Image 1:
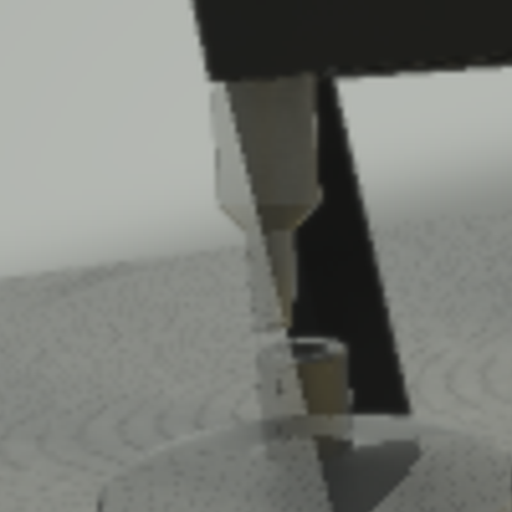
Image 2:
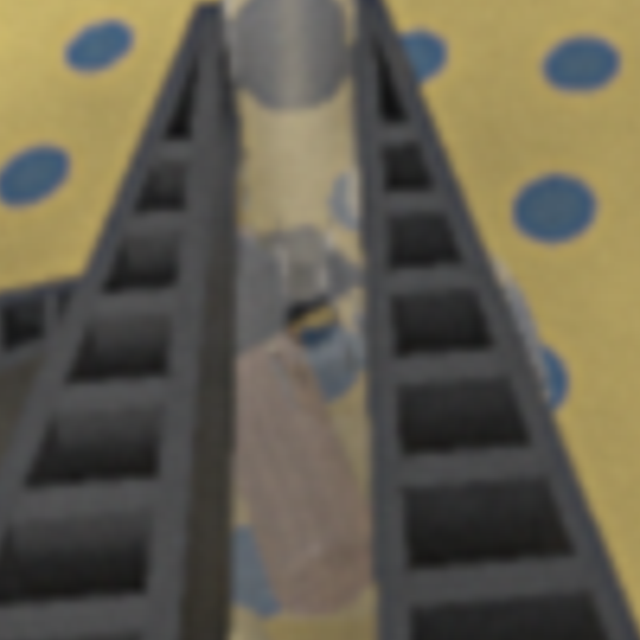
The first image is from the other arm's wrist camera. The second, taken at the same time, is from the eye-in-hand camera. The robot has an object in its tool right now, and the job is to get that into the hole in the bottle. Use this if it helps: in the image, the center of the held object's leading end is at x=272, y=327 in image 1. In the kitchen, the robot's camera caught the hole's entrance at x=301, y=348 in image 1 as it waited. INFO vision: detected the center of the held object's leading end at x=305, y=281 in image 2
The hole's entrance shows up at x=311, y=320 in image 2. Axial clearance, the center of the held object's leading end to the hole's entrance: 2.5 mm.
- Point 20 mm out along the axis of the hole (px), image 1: x=290, y=172
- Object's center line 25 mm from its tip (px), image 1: x=264, y=103
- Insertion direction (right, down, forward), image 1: [0.05, 0.98, 0.21]
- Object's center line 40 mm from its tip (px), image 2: x=292, y=53
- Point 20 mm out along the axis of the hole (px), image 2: x=279, y=221
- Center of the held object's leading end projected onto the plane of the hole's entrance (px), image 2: x=309, y=293
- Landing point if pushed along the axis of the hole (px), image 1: x=274, y=349

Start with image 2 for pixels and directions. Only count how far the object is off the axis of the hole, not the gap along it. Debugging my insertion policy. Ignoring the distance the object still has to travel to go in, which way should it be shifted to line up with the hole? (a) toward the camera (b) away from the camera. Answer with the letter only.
a

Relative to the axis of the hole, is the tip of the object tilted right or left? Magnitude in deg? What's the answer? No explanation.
Left, 7 deg

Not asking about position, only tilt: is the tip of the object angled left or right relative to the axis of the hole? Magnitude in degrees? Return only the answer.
Left, 7 deg

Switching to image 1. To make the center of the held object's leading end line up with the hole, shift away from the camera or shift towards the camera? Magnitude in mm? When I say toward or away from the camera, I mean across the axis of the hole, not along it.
Towards, 0.6 mm
